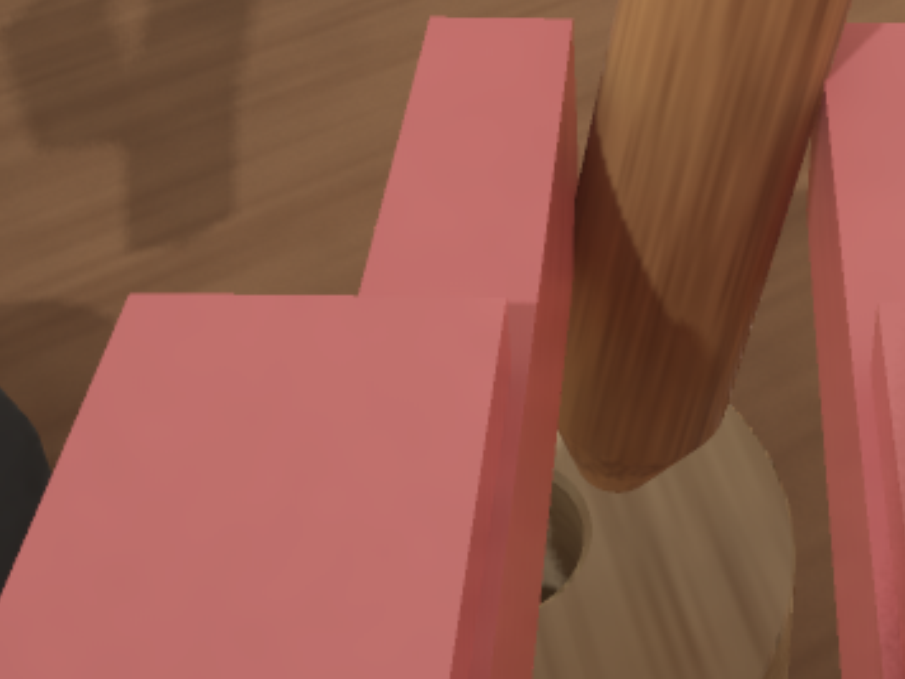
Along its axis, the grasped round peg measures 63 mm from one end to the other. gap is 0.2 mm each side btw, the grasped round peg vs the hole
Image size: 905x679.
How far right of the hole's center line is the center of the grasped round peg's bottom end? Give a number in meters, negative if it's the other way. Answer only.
0.0112
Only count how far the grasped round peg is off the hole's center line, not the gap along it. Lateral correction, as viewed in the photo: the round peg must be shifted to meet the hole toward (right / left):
Left
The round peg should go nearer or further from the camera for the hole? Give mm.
Further, 2.2 mm.
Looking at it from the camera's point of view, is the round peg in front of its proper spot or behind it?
front
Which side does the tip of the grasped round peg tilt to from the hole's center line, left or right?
left
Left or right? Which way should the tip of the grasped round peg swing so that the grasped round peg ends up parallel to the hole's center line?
right
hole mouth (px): x=493, y=534
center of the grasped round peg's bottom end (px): x=614, y=459
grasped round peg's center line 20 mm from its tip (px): x=655, y=300
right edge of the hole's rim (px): x=583, y=525
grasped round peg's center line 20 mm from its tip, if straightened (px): x=609, y=296
